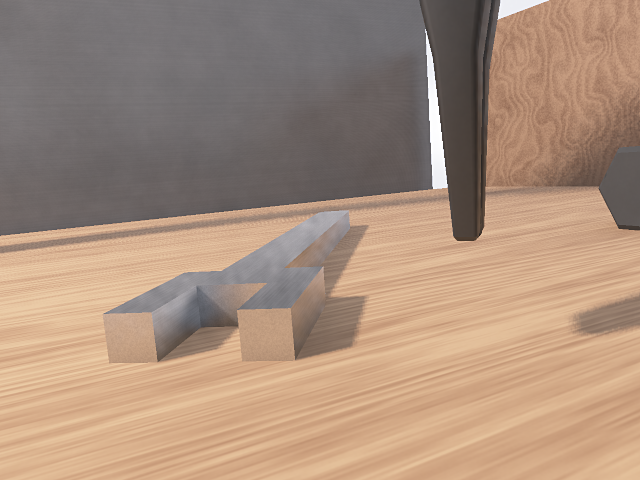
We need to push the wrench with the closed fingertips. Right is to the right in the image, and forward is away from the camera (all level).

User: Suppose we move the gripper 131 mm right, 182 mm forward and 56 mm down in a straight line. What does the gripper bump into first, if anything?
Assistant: The table
